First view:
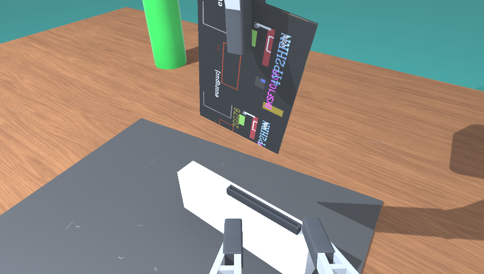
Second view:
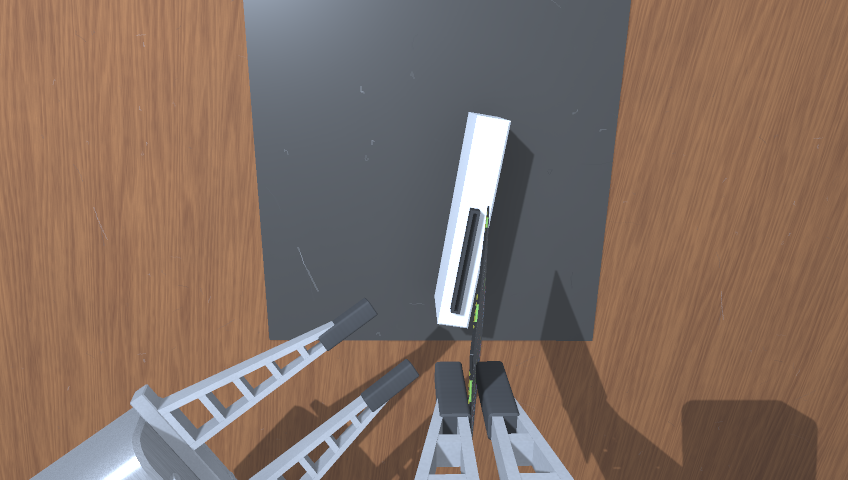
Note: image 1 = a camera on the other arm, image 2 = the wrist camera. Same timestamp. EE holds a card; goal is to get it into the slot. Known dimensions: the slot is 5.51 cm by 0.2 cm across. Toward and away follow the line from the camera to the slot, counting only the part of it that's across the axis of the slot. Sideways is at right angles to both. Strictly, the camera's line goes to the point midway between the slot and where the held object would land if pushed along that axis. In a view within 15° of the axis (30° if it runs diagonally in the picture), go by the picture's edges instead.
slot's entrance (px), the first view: (261, 205)
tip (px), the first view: (237, 133)
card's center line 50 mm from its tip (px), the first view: (245, 69)
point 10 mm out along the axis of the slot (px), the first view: (261, 194)
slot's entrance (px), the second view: (465, 263)
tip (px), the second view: (485, 263)
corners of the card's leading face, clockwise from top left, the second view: (487, 208), (489, 209), (484, 311), (482, 311)
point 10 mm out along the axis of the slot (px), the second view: (467, 270)
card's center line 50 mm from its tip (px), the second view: (477, 341)
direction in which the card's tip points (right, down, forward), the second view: [0.16, -0.49, 0.86]
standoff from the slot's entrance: 50.8 mm
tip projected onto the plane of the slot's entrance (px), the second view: (472, 231)
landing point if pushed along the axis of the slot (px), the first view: (240, 192)

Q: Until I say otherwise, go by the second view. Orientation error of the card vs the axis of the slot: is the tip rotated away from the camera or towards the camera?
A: towards

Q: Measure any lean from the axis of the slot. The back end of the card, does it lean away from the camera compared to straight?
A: Yes

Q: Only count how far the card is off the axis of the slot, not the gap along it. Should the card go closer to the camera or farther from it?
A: Farther

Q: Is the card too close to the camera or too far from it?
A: Too close

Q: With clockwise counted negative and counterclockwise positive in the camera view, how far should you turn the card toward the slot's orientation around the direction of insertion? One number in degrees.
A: -10°

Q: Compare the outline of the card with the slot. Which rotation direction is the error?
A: Counterclockwise

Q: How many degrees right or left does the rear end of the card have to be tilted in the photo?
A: 14° right.

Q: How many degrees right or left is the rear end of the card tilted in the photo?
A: 14° left.
